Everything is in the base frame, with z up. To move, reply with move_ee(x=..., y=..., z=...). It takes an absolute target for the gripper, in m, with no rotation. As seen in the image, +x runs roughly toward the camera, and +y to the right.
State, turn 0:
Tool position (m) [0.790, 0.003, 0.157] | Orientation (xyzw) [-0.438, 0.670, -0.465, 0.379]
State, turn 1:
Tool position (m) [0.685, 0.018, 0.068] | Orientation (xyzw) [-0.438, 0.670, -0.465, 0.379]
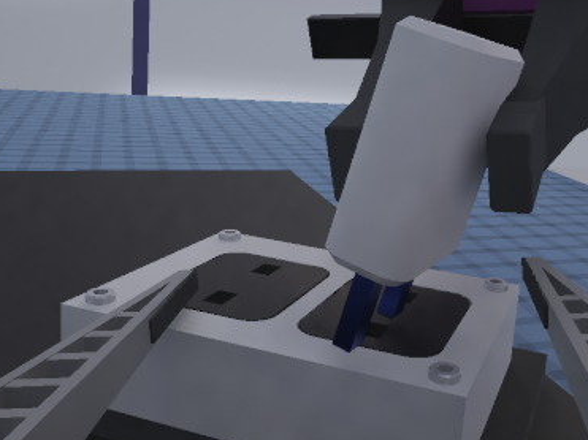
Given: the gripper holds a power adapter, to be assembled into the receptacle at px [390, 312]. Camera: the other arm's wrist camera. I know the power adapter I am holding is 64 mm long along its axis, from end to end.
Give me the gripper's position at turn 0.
[0.790, 0.003, 0.157]

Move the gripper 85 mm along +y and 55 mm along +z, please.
move_ee(x=0.685, y=0.103, z=0.123)
